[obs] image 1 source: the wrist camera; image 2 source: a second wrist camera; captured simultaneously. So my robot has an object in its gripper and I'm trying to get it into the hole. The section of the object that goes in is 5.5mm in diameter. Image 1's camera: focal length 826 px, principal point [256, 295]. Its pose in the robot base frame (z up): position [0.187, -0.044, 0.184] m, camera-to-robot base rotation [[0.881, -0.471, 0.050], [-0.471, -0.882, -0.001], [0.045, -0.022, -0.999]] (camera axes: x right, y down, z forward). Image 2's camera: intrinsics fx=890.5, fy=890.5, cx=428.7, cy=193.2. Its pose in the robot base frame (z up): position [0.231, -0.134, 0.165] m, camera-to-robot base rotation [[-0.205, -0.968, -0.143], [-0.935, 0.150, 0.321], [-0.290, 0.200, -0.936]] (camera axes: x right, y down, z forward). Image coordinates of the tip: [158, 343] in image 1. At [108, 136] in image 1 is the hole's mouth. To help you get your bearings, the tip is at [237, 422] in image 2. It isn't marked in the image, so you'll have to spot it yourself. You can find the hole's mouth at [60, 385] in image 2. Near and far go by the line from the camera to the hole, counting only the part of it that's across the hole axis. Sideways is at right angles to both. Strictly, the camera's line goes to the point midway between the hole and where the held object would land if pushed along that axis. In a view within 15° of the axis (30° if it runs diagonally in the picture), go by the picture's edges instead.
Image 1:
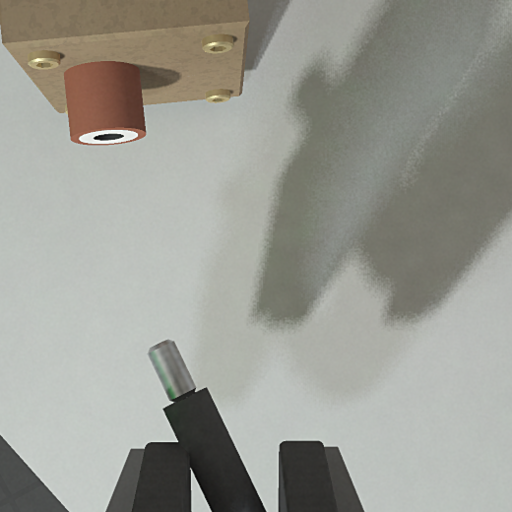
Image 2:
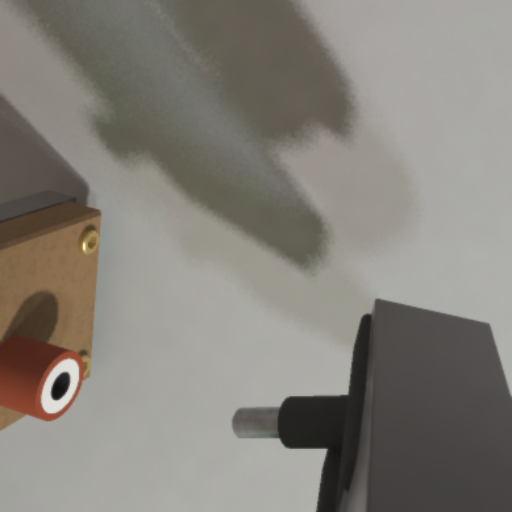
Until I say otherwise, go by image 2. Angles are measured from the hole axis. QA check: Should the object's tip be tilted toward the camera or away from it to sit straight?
The tip should be tilted 13° toward the camera.

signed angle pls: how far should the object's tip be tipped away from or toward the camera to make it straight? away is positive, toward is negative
-13°

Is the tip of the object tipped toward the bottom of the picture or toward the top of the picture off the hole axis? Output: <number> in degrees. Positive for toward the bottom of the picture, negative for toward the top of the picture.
15

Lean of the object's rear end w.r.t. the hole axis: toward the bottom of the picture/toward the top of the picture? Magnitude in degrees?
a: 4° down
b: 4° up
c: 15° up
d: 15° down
c

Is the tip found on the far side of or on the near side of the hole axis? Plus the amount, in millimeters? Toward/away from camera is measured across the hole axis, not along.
near side, 4.4 mm
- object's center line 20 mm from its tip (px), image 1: [206, 442]
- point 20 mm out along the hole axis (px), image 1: [119, 243]
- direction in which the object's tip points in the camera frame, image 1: [-0.44, -0.90, 0.04]
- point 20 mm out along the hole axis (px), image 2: [149, 415]
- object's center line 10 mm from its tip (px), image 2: [285, 422]
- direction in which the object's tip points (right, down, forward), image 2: [-0.93, 0.10, 0.35]
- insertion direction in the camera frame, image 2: [-0.94, -0.22, 0.24]
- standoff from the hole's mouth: 39.1 mm
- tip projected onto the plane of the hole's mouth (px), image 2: [56, 364]
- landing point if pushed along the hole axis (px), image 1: [136, 132]

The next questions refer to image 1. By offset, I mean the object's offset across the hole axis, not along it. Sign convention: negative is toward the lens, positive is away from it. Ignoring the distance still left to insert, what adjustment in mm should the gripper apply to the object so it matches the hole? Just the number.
2.2

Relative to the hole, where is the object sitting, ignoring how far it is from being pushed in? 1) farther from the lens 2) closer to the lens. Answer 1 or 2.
2
